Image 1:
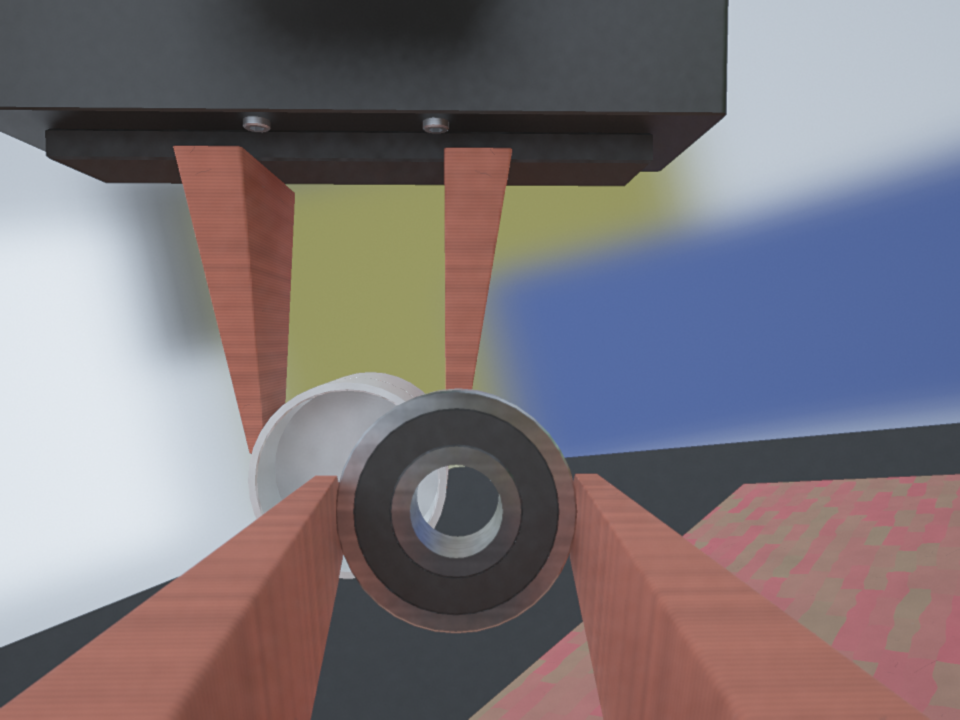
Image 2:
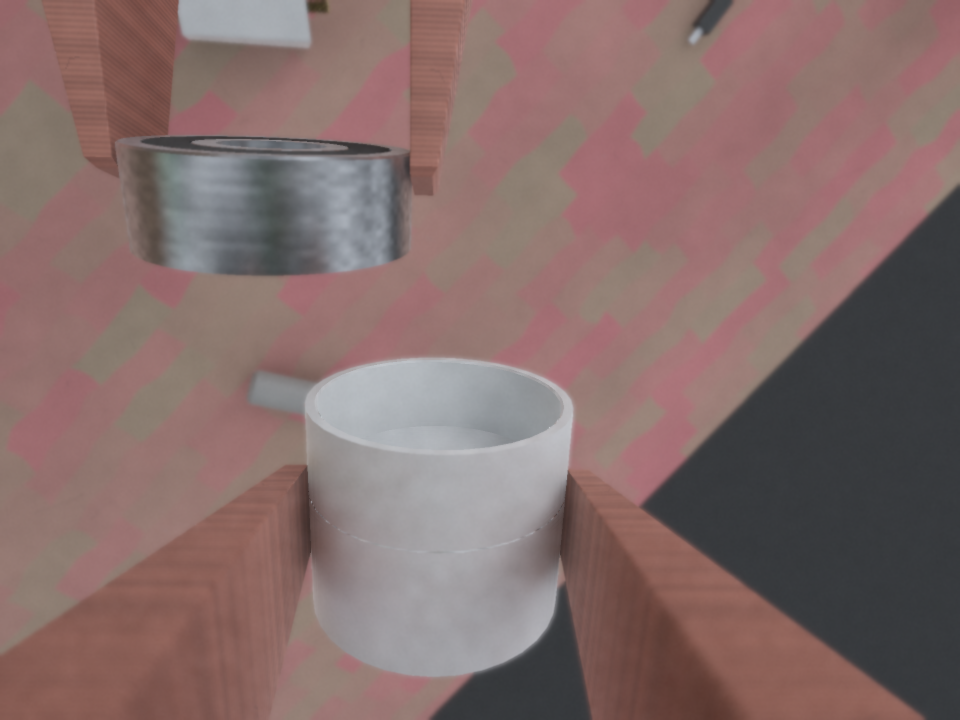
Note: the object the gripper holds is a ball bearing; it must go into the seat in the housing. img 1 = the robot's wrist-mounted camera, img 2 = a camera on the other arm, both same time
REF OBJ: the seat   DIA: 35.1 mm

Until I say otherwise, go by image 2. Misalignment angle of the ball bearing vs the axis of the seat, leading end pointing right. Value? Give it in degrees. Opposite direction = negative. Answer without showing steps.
-0.2
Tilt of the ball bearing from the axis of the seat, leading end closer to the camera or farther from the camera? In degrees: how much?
farther, 3.9°
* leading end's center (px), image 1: (458,495)
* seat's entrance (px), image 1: (347,481)
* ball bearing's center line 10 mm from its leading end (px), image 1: (456,508)
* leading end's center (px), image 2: (278,243)
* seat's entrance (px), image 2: (440,396)
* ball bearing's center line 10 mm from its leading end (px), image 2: (273,162)
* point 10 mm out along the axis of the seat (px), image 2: (442,330)
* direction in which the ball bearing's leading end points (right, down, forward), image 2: [-0.05, 0.93, 0.37]
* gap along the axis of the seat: 21.8 mm
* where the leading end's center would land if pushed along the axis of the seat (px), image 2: (286,400)
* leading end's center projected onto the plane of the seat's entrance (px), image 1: (458,467)
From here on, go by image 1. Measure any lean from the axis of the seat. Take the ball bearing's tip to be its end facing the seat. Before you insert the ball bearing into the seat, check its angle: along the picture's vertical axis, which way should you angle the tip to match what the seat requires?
Up
